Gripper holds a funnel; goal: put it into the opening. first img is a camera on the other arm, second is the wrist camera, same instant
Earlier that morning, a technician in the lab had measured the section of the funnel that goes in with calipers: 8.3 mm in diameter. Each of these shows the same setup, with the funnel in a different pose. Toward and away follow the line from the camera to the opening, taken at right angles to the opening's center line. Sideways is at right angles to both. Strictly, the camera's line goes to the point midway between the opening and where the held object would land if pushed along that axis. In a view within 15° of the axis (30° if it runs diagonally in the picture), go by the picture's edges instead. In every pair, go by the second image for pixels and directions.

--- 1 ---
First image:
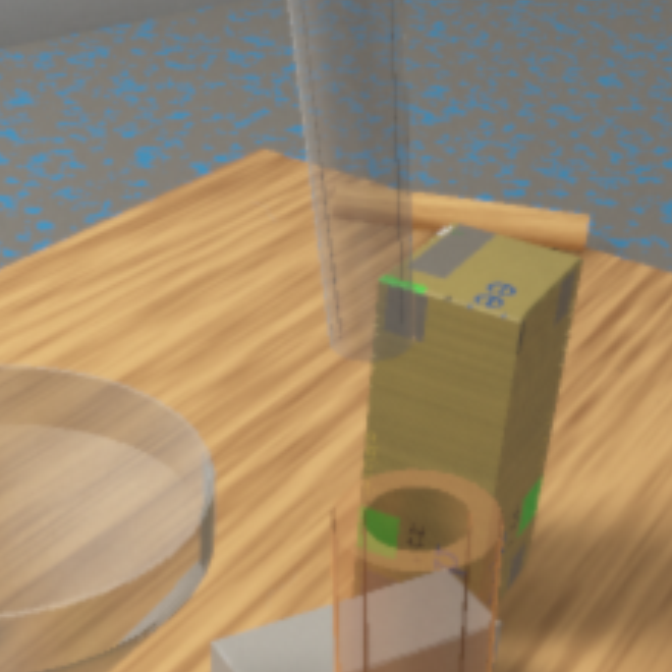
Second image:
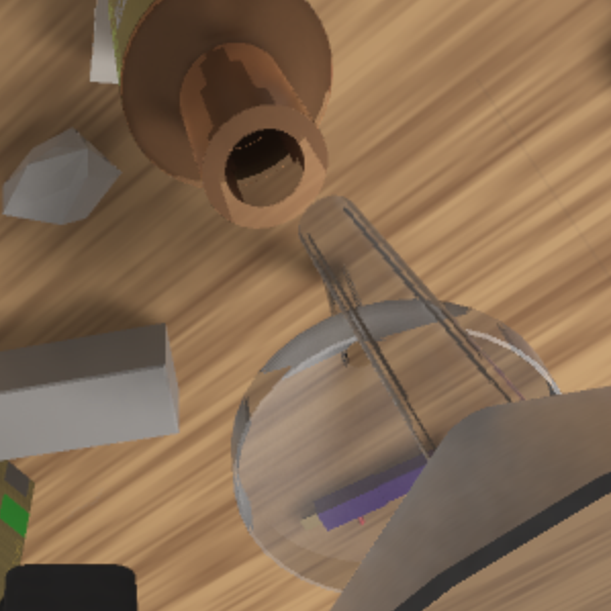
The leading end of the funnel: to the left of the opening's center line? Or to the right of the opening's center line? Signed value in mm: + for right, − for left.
3.5
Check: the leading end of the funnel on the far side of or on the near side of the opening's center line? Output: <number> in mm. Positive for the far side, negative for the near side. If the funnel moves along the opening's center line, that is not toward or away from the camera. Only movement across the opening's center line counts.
2.2
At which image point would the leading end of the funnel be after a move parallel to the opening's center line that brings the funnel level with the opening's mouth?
(298, 169)

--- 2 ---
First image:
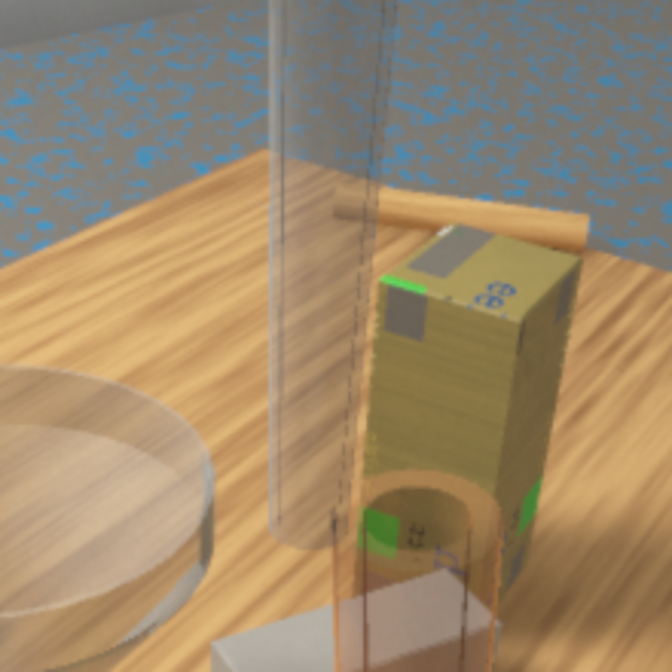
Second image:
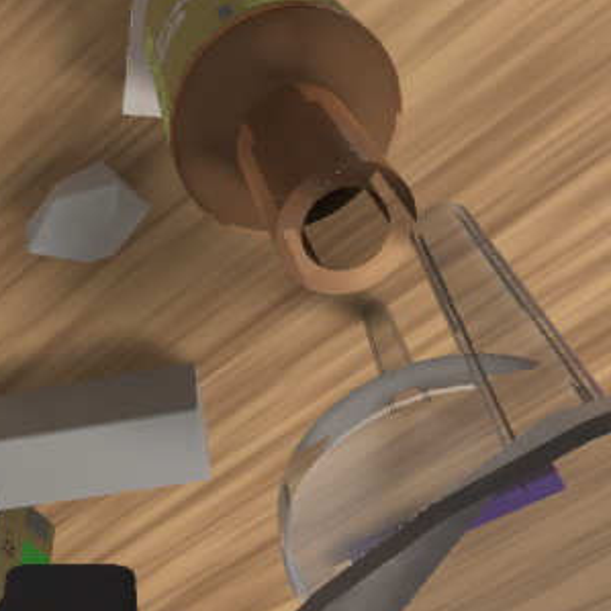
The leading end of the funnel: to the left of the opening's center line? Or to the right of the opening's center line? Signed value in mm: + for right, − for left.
9.9
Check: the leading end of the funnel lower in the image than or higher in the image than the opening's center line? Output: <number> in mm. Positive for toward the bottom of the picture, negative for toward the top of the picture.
-0.4
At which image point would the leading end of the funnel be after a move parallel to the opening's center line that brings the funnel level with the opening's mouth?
(438, 226)

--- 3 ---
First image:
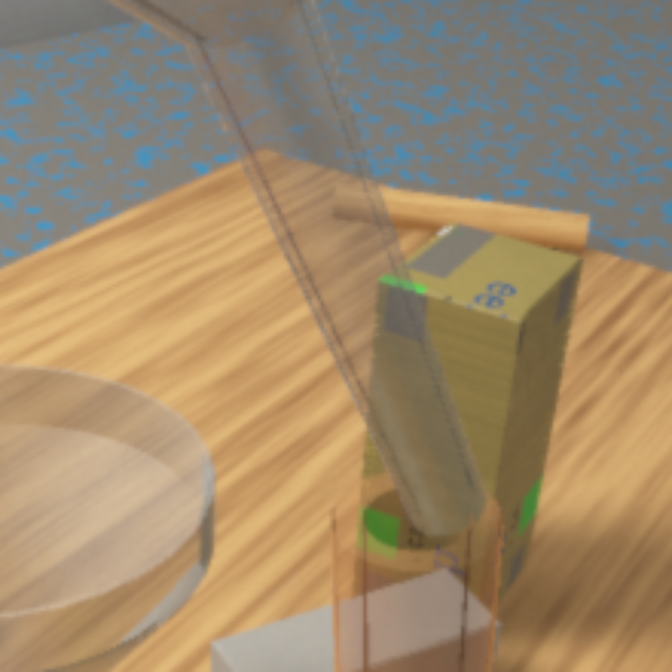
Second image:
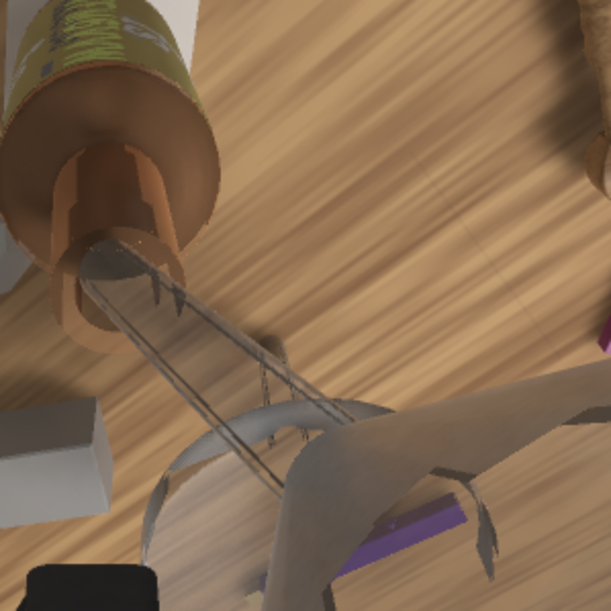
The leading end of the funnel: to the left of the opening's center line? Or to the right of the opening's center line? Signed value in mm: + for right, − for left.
-0.8
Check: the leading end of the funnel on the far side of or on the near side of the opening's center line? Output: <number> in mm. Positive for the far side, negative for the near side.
-4.4
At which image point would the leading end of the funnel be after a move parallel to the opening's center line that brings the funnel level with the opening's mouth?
(107, 256)
